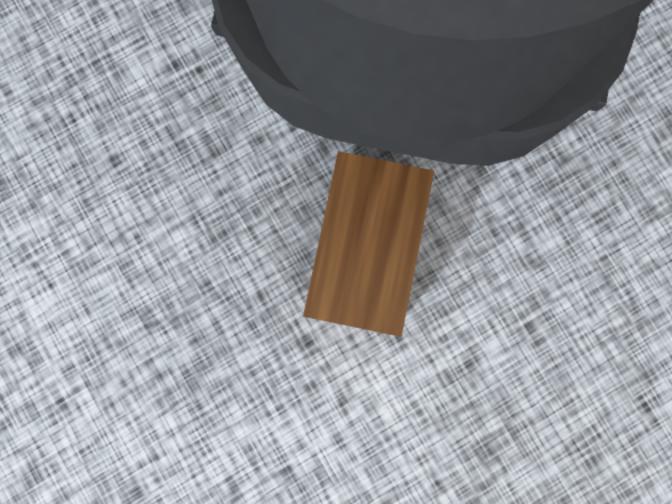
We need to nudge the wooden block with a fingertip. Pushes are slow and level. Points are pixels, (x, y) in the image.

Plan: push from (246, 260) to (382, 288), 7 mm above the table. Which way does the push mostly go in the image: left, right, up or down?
right

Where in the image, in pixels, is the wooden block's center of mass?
(368, 245)

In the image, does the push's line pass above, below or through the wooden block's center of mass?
Below it

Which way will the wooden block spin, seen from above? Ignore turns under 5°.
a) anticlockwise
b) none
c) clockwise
a
